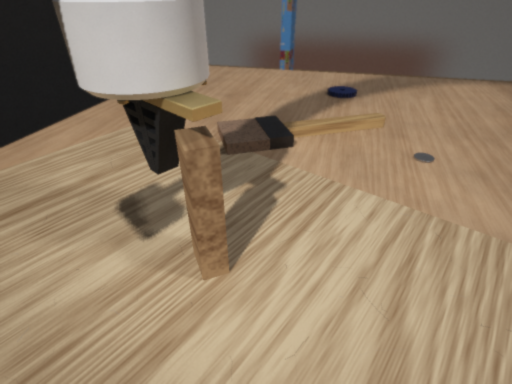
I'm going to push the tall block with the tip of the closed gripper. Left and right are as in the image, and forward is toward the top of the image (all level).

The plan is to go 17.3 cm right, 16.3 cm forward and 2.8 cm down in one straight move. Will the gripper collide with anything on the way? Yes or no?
No
